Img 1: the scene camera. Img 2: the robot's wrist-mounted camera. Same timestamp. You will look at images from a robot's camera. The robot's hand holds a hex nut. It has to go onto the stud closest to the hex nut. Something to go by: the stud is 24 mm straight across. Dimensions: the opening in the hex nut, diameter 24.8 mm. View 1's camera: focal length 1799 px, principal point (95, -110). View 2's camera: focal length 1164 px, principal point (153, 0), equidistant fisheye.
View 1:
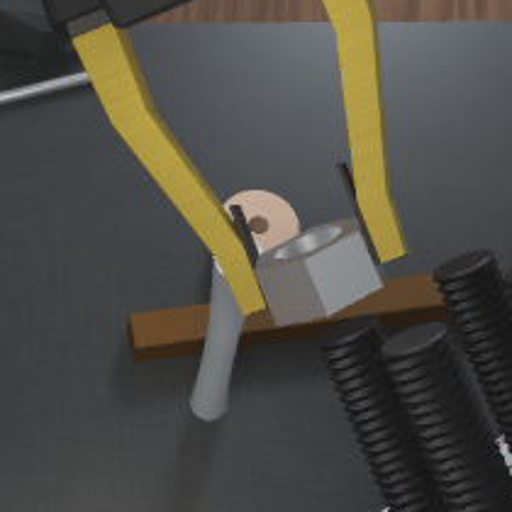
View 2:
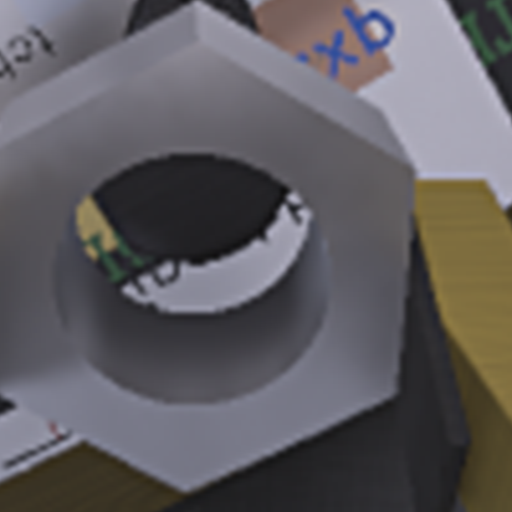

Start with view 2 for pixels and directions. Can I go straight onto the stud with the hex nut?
Yes. It's lined up and straight, so slide it straight on.
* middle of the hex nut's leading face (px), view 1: (331, 298)
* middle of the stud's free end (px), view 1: (346, 328)
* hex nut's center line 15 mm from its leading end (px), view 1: (314, 257)
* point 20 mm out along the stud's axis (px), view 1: (322, 274)
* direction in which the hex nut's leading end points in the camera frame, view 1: [0.40, 0.92, -0.02]
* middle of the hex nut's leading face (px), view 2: (192, 207)
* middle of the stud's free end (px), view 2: (190, 174)
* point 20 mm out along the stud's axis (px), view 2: (189, 238)
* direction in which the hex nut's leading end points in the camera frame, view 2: [0.03, -0.17, 0.98]
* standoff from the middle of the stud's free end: 11.6 mm
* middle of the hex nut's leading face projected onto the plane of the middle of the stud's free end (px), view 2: (192, 172)
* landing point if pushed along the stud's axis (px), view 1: (345, 329)
